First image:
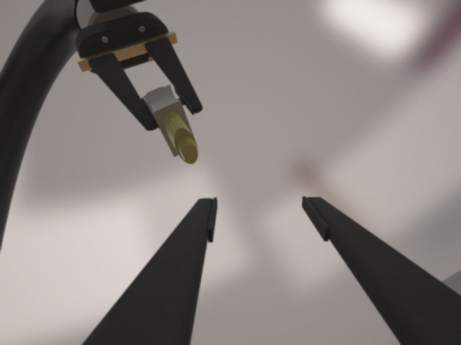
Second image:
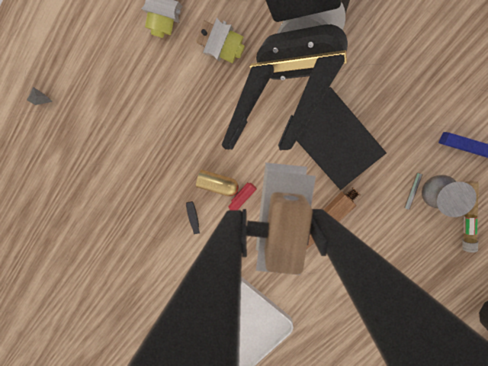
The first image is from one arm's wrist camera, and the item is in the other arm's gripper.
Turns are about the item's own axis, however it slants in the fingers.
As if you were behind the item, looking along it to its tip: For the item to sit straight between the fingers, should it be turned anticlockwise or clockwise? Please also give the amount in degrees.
6 deg anticlockwise
